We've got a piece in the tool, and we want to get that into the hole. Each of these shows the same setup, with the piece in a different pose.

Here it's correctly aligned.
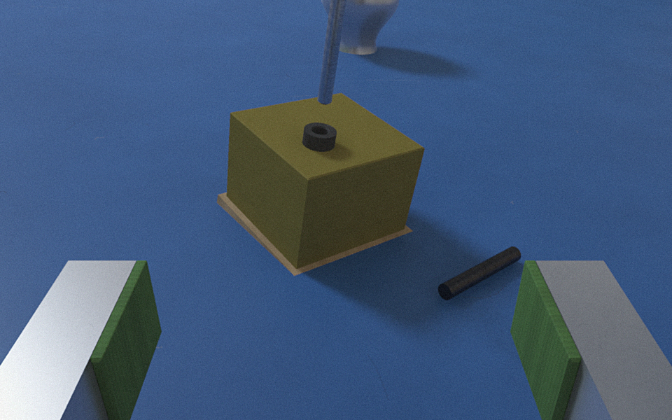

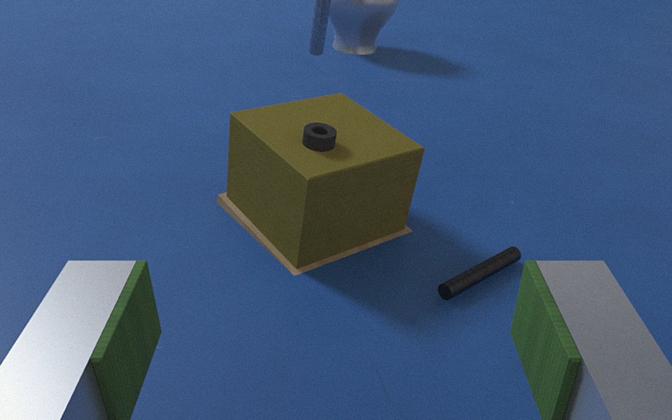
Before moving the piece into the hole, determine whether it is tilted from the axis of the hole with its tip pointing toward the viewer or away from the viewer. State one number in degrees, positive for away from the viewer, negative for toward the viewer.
7
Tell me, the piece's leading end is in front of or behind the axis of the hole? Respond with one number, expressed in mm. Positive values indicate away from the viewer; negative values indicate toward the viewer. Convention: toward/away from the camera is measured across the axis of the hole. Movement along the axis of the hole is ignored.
2
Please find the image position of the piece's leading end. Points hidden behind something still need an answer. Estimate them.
(315, 53)
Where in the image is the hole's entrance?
(320, 130)

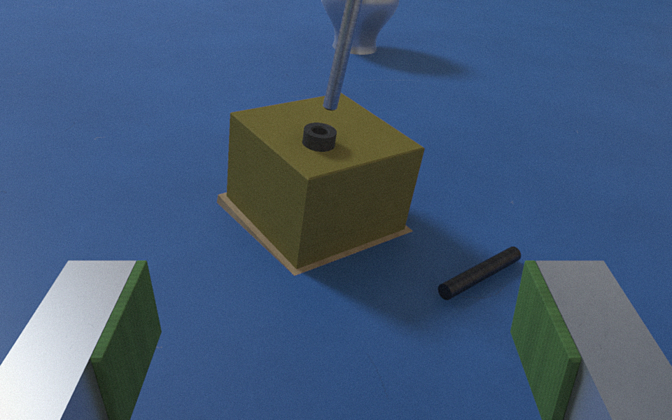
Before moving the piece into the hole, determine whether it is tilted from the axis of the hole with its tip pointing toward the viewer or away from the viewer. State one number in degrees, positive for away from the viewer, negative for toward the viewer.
-7
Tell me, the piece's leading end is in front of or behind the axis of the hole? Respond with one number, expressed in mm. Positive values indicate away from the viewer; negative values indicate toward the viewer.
-2
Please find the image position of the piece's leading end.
(329, 108)
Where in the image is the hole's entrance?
(320, 130)

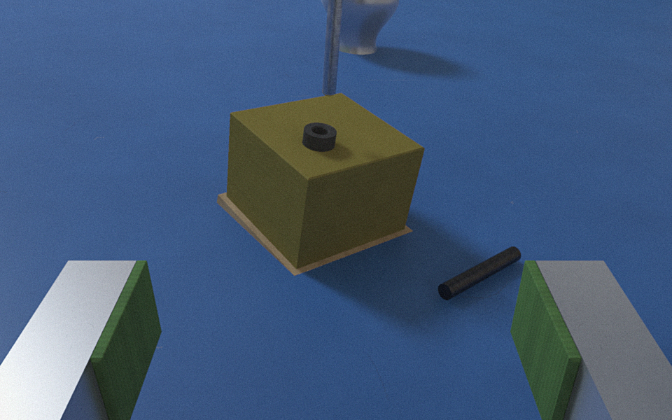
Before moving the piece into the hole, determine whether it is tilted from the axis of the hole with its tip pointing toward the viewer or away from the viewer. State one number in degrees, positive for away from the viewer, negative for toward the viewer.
-3
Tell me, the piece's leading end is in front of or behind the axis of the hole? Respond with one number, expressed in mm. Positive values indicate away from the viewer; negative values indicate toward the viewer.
8
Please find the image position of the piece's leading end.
(328, 94)
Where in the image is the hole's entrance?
(320, 130)

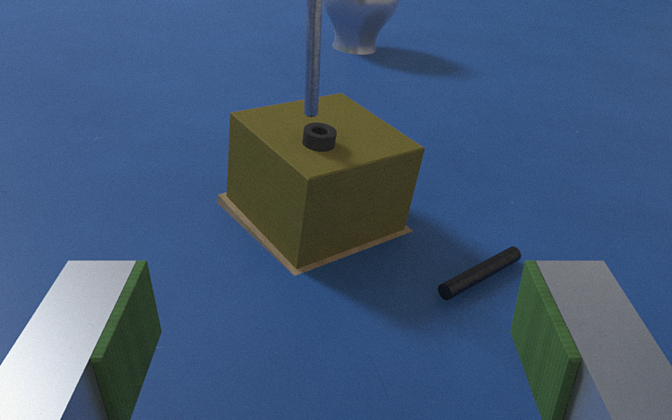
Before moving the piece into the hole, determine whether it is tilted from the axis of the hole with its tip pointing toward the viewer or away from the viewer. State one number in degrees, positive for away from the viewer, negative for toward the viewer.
-5
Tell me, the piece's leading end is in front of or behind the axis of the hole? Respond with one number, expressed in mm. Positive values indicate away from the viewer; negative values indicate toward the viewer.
-1
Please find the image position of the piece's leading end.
(311, 115)
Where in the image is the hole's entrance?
(320, 130)

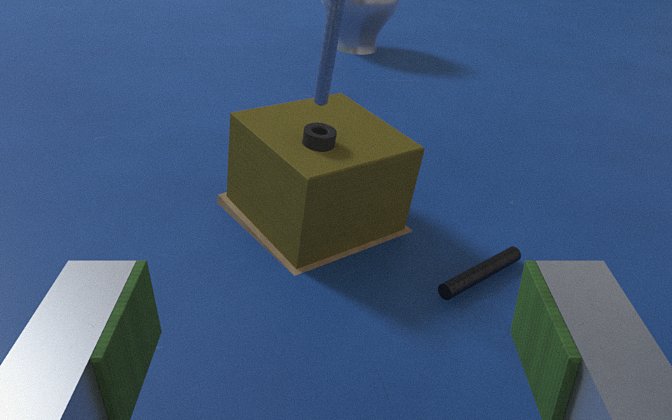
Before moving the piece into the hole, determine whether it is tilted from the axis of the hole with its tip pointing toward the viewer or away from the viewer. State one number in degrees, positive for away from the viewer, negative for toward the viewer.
4
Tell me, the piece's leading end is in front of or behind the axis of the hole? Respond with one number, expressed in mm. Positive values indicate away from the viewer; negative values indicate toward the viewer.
0
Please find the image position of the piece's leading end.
(320, 103)
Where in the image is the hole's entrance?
(320, 130)

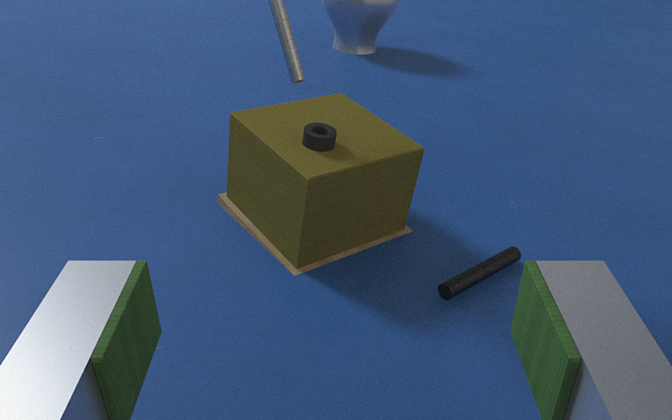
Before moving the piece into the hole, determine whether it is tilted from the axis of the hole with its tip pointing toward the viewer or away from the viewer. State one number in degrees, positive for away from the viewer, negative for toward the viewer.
-23
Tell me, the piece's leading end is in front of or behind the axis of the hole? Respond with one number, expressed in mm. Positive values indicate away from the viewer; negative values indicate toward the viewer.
7
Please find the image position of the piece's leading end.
(298, 82)
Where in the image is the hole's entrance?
(320, 130)
